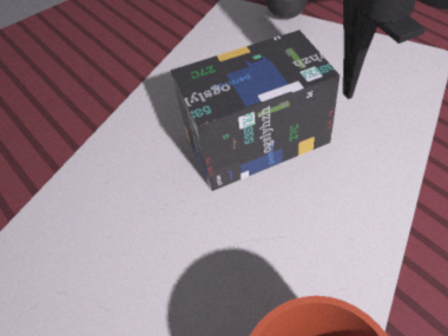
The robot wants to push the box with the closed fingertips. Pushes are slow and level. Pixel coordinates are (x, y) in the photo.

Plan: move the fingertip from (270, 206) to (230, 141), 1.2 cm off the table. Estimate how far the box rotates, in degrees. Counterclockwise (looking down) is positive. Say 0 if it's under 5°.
-33
